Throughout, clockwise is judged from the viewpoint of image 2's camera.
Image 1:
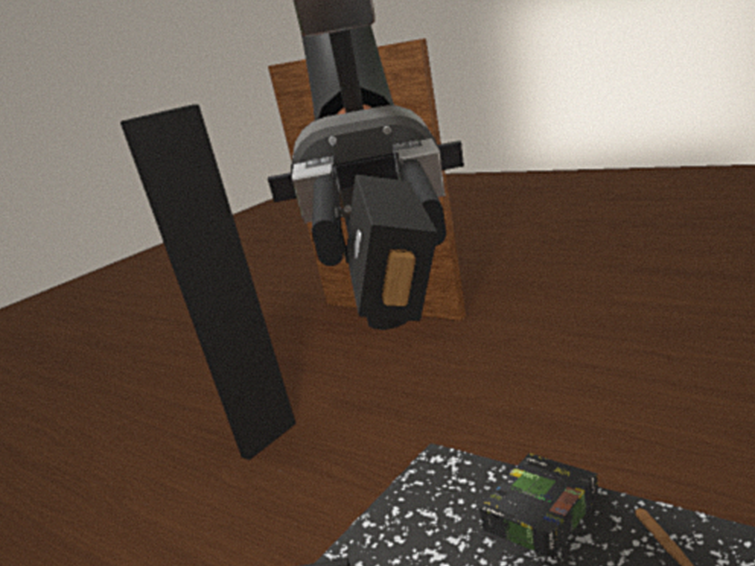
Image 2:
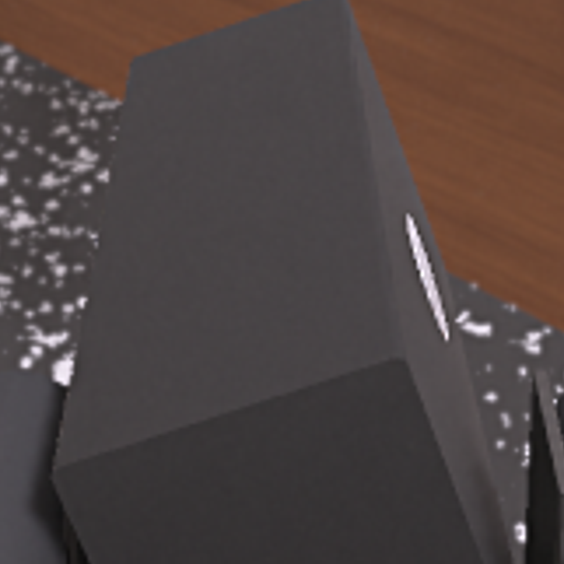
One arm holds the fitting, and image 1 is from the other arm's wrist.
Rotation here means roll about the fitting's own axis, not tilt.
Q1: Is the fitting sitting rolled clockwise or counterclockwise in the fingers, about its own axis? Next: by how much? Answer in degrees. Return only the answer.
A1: counterclockwise, 19°
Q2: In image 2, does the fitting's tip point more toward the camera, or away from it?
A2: away
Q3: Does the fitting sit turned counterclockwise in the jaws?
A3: yes
